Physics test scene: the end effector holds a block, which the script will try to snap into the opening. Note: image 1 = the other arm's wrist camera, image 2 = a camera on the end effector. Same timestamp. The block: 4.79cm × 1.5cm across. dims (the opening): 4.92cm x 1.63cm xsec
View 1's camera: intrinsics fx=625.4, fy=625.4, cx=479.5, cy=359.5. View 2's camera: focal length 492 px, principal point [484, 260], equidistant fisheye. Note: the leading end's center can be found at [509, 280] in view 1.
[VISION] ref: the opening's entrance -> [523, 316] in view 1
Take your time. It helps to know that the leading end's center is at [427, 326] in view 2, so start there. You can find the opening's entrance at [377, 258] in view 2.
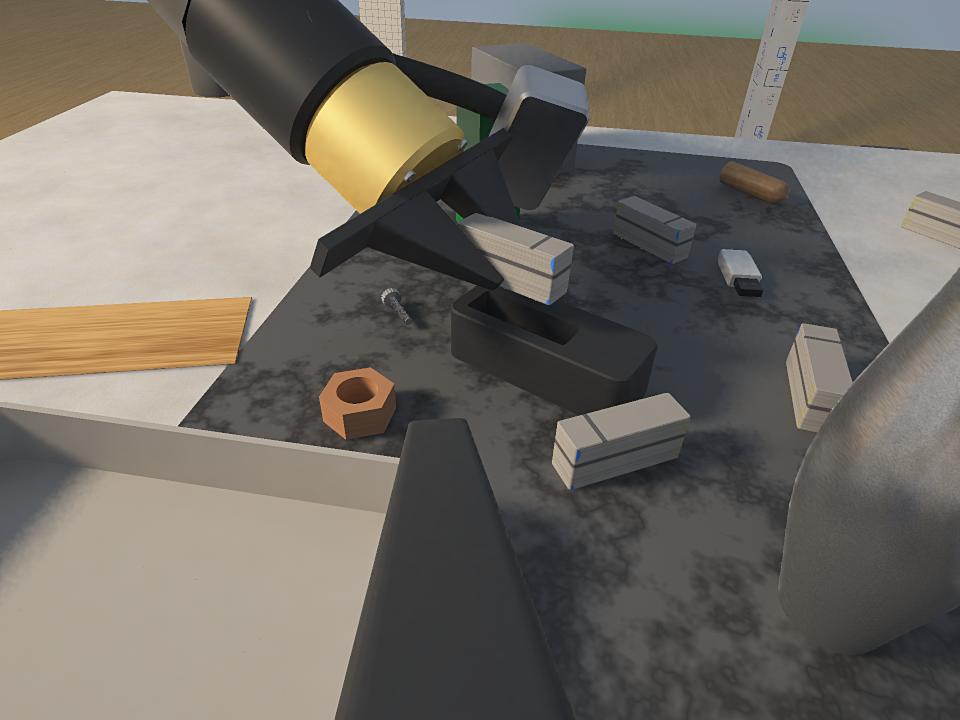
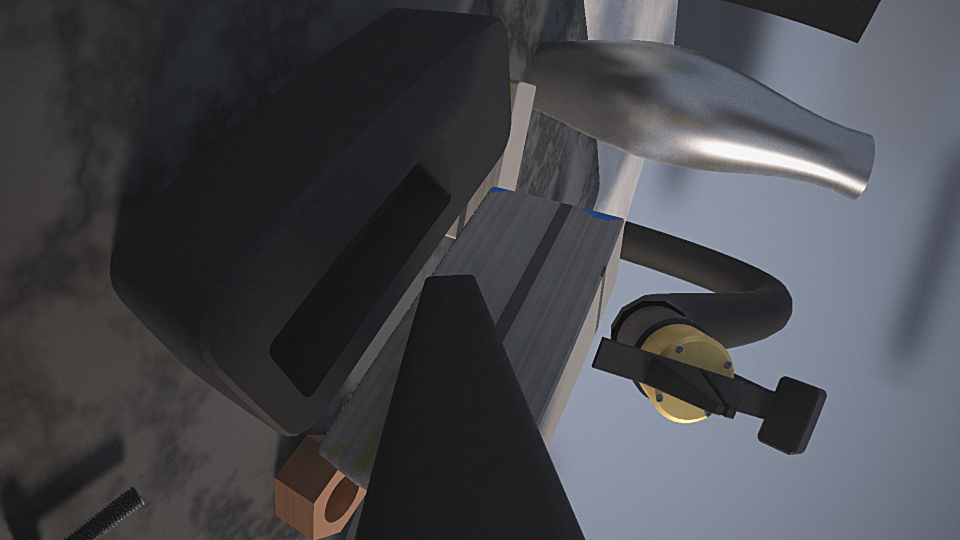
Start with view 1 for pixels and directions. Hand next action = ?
Tilt the block's tail end 2° toward the viewer, pivoting on its leading end. Shift the block 0.7 cm to the right and 0.5 cm toward the viewer. Then guide it straight in.
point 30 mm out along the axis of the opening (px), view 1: [528, 254]
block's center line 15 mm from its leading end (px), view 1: [512, 248]
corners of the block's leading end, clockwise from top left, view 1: [454, 269], [474, 257], [567, 292], [549, 306]
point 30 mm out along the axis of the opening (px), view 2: [548, 319]
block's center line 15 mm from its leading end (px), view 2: [523, 361]
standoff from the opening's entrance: 1.5 cm
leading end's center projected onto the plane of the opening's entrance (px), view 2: [347, 293]
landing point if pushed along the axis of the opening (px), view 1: [507, 309]
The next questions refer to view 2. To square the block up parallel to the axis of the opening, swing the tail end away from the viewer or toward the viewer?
away
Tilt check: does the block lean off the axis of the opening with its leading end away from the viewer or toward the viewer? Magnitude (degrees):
away, 2°
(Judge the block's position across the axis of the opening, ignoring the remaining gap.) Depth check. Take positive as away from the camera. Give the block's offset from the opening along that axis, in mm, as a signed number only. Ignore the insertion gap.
-5
